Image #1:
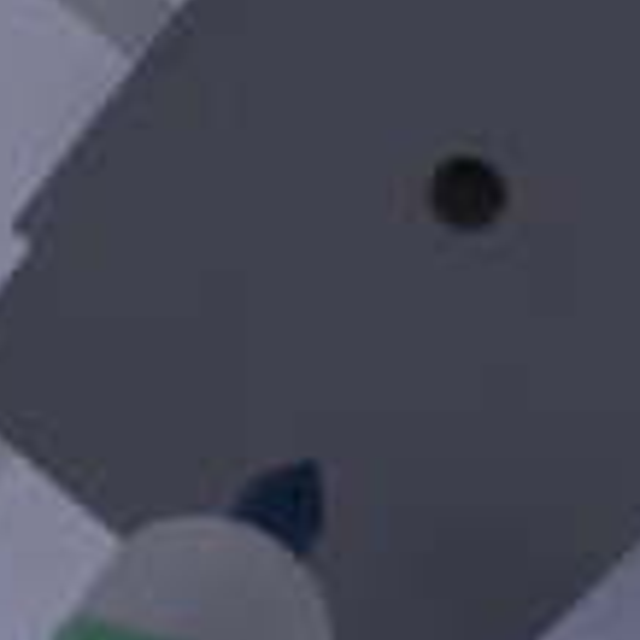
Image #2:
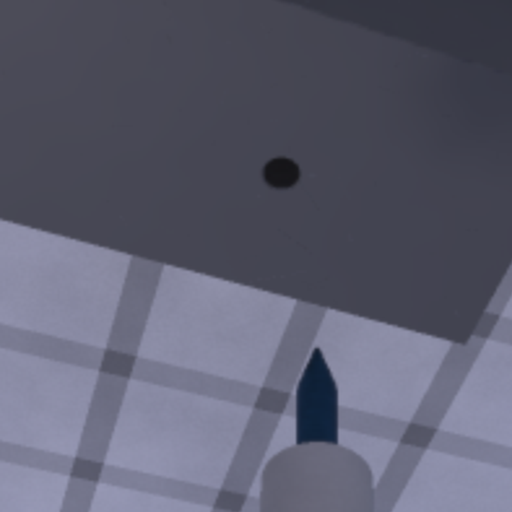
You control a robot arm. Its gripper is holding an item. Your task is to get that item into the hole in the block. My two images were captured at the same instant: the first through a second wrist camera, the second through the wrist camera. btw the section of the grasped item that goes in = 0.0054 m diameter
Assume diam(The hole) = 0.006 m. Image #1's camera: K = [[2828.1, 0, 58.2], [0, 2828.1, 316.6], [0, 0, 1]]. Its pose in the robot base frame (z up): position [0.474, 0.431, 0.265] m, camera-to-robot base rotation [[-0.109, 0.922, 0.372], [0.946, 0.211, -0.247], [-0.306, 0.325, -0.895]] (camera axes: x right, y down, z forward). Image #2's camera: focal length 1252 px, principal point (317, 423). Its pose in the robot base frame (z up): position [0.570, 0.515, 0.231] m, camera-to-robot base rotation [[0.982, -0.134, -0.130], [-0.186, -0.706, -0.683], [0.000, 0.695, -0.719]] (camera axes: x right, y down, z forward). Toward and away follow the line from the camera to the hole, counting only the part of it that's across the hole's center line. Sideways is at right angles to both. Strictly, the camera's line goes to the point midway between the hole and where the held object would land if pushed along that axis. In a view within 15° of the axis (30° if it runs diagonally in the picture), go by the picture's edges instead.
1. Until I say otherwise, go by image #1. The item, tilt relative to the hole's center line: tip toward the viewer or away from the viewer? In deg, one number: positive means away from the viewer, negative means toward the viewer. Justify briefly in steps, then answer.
If it were straight, the item would be seen about 26° from end-on
It's seen about 26° from end-on
Its rear end leans 26 - 26 = 0°
So: 0
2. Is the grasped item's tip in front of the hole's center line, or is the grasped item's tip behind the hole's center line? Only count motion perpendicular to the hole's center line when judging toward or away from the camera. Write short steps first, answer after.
Image #1: tip at (311, 463), hole at (467, 195)
Image #2: tip at (317, 349), hole at (281, 174)
Let g be the gap along the axis, d the offset away from image #1's camera, and s the offset to the right in image #1
s ≈ 0.6 mm
In image #1 it looks 20.0 mm out along the axis: 0.33 g + 0.94 d = 20.0
In image #2 it looks 23.6 mm out along the axis: 0.54 g + 0.1 d - 0.83 s = 23.6
Solving: g = 43.5 mm, d = 6.0 mm
So: Behind
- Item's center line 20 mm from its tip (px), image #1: (234, 590)
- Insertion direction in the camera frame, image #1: [0.31, -0.33, 0.89]
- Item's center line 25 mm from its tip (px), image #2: (317, 480)
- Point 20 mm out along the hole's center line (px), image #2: (278, 247)
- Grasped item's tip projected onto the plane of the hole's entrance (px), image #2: (317, 176)
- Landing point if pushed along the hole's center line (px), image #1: (436, 258)
